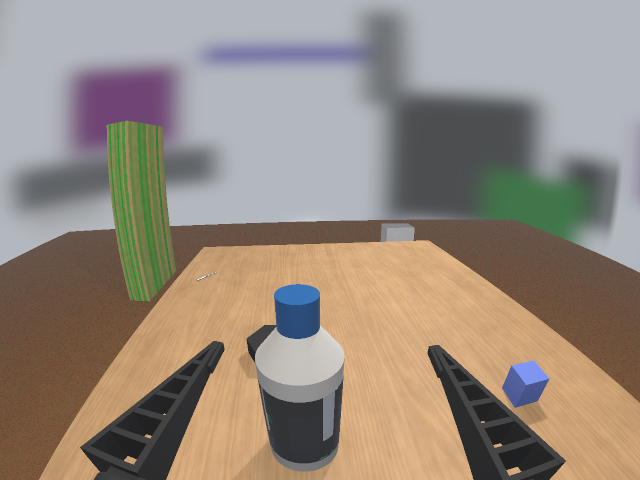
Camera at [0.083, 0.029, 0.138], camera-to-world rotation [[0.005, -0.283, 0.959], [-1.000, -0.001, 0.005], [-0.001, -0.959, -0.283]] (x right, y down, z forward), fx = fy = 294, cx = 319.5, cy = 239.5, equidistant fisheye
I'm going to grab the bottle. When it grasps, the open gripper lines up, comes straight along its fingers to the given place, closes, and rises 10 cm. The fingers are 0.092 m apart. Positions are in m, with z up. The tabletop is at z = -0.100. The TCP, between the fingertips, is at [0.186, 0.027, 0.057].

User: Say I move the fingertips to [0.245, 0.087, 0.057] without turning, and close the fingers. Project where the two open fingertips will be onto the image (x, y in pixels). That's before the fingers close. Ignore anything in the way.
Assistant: [167, 286] and [300, 293]

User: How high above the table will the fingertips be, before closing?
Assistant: 0.157 m

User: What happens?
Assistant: A finger hits the bottle on the way in.
